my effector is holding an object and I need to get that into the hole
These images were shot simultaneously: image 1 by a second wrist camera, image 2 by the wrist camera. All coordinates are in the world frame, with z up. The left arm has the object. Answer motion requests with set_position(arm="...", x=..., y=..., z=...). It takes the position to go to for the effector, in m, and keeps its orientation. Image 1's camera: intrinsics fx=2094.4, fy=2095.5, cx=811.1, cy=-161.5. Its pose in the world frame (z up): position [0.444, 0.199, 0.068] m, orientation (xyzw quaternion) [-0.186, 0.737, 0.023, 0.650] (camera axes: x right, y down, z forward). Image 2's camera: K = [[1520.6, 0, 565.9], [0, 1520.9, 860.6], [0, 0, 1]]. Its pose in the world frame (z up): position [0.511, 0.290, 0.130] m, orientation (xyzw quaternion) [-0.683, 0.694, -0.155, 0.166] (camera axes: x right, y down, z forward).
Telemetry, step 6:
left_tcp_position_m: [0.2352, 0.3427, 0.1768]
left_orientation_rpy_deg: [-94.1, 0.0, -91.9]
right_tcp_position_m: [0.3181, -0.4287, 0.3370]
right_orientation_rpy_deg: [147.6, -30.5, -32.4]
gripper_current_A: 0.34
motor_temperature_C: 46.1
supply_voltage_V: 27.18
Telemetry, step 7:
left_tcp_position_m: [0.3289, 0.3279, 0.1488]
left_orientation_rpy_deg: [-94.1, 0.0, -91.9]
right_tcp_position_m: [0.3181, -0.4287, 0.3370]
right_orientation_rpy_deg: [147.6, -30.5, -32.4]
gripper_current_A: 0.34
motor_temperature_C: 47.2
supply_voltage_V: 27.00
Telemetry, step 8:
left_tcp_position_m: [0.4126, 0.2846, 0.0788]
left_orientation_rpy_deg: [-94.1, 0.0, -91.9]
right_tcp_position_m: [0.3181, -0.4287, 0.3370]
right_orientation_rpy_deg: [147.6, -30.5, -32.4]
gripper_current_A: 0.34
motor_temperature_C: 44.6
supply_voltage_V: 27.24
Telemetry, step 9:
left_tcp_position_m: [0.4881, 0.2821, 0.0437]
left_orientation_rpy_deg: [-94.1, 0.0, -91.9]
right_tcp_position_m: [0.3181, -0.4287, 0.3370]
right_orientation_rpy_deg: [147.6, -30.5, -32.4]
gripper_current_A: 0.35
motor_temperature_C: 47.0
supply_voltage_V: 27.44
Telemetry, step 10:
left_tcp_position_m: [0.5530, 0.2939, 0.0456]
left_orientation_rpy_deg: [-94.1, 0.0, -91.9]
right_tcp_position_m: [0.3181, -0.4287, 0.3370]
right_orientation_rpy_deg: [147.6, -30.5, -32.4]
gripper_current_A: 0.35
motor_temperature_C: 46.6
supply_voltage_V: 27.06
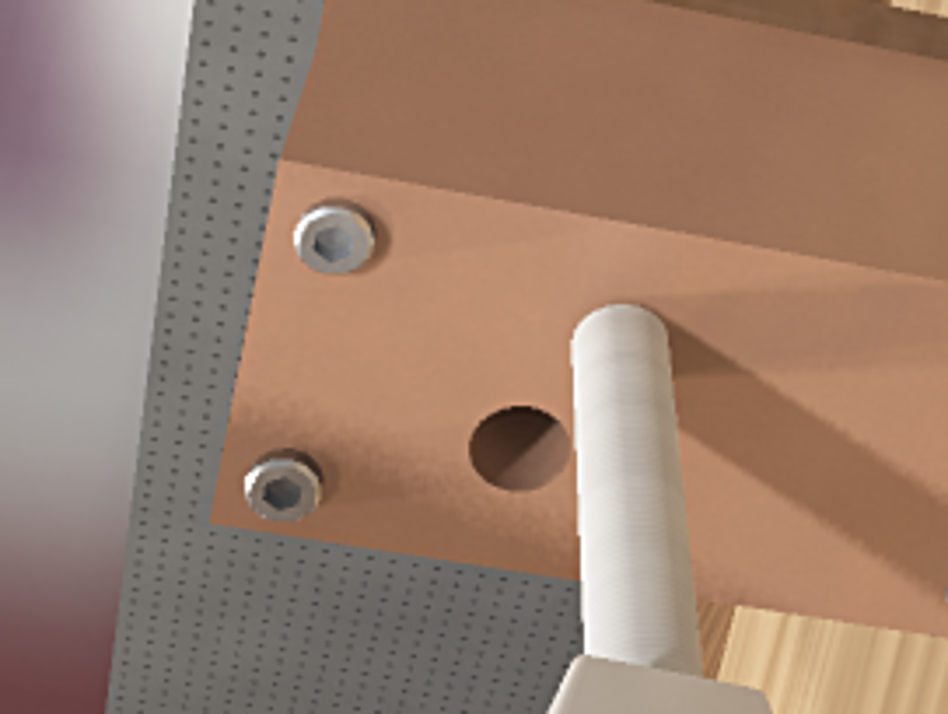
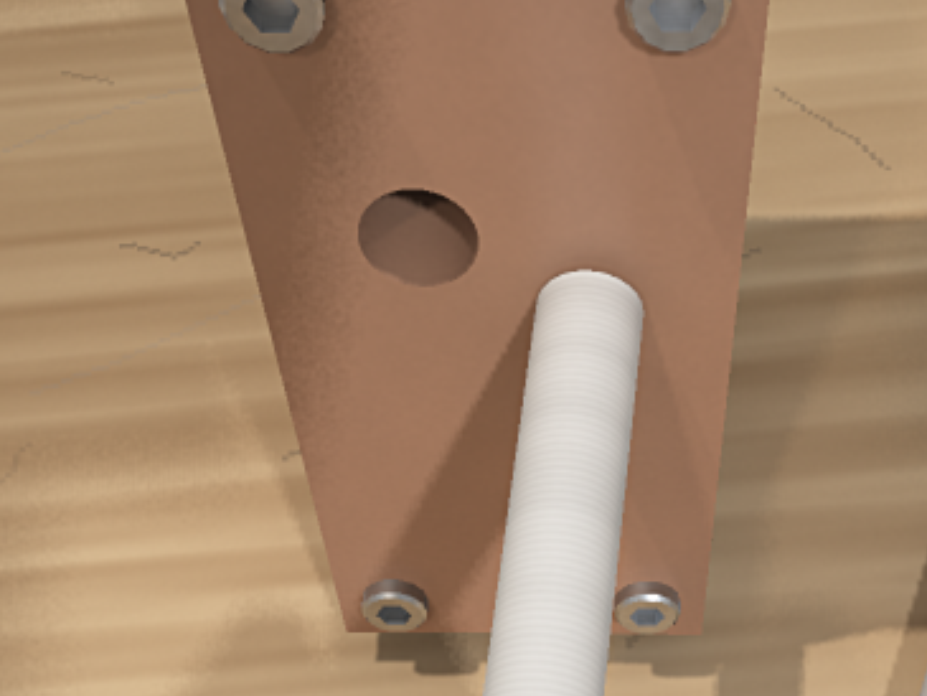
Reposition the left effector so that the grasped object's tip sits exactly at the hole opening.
set_position(arm="left", x=0.5540, y=0.3059, z=0.0515)
